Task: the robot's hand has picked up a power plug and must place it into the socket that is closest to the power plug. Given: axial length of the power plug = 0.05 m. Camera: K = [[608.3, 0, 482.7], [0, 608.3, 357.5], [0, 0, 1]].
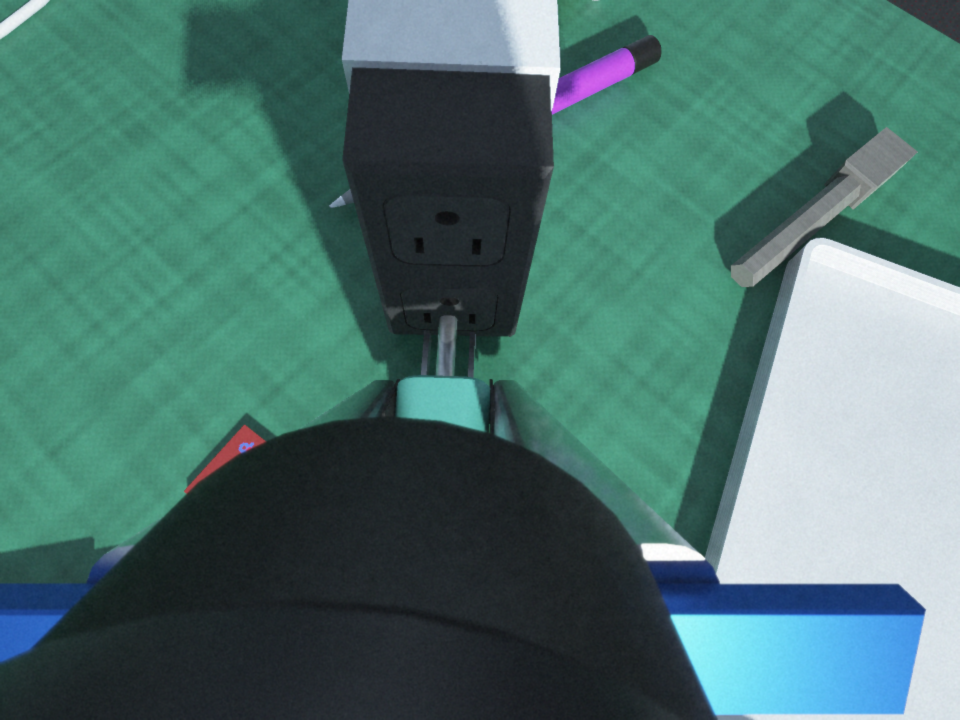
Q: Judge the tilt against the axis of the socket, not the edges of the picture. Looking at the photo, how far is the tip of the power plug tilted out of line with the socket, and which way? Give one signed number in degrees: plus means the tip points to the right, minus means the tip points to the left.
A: 1.6°
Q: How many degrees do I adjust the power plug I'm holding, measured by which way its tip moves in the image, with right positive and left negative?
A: -1.6°
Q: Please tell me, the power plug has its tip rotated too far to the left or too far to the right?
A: Too far to the right.
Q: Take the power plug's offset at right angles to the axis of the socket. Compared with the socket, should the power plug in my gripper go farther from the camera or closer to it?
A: It should go closer to the camera.
